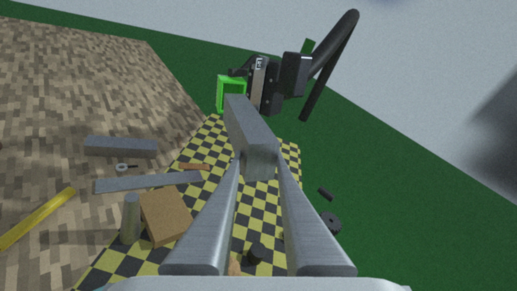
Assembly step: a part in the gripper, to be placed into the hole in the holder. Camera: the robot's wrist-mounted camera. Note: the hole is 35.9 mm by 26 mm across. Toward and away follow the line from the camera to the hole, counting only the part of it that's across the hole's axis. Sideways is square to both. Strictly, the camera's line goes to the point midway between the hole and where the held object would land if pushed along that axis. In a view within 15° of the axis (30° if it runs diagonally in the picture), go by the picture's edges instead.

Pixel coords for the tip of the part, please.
(233, 107)
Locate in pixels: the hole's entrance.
(232, 98)
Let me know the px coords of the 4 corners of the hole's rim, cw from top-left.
(223, 83), (243, 85), (240, 112), (221, 110)
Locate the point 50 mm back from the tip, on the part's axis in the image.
(242, 123)
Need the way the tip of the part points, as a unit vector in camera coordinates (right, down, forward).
[-0.27, -0.49, 0.83]
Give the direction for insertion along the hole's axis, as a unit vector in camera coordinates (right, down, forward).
[-0.25, -0.48, 0.84]
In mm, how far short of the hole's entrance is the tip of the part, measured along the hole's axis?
Hard to tell from this far: roughly 0 to 19 mm. A closer look would help.
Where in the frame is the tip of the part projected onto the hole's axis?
(234, 101)
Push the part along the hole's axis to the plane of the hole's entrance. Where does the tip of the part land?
(231, 103)
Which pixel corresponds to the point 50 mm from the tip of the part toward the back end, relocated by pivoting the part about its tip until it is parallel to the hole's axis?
(241, 123)
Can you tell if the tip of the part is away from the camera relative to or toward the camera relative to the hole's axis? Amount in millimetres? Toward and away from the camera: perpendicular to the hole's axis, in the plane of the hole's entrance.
away, 6 mm
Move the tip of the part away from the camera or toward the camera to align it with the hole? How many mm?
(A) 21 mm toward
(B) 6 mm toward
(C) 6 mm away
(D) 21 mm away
B
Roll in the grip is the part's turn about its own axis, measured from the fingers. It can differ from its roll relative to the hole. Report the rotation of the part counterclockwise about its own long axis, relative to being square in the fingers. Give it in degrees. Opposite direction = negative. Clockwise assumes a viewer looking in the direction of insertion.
-7
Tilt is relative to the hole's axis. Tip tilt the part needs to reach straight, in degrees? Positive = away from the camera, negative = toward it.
+2°
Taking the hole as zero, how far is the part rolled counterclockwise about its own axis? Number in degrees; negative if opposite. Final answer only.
2
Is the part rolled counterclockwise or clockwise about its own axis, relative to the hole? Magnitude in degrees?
counterclockwise, 2°
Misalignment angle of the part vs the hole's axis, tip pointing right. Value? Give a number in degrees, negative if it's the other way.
0
